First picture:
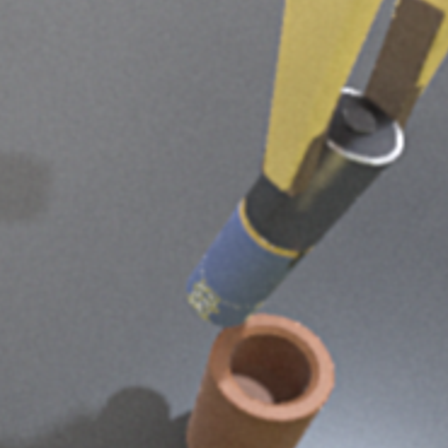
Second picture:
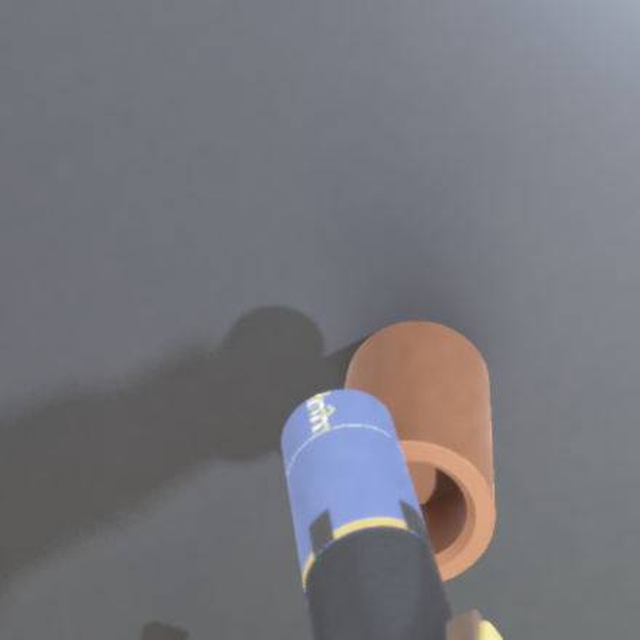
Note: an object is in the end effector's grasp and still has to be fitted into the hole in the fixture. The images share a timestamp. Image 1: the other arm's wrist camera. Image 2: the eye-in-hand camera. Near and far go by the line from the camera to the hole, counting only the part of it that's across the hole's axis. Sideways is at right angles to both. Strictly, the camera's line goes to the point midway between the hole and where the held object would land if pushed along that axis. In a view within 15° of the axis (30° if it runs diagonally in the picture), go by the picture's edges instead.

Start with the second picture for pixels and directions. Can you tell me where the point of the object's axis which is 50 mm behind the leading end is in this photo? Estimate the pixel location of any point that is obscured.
[384, 635]
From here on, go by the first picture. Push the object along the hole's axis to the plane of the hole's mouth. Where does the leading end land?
[217, 303]
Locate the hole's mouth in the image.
[271, 364]
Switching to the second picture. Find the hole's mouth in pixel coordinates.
[408, 517]
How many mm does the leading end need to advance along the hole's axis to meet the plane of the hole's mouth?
3.7 mm
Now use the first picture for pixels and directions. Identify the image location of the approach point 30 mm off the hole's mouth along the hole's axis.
[299, 302]
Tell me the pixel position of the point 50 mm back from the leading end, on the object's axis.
[307, 185]
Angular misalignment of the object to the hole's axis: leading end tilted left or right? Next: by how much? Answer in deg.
Left, 14 degrees
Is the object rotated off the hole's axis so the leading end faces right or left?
Left
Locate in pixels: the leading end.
[219, 296]
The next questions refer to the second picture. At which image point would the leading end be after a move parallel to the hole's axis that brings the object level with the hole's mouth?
[339, 425]
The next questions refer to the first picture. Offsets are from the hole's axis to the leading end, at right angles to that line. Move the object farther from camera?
No
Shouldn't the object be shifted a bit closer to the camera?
Yes
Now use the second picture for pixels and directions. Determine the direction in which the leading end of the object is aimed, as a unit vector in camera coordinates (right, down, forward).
[-0.24, -0.40, 0.88]
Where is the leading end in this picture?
[337, 435]
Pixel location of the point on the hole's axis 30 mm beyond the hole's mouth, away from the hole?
[400, 624]
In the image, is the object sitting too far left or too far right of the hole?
Left
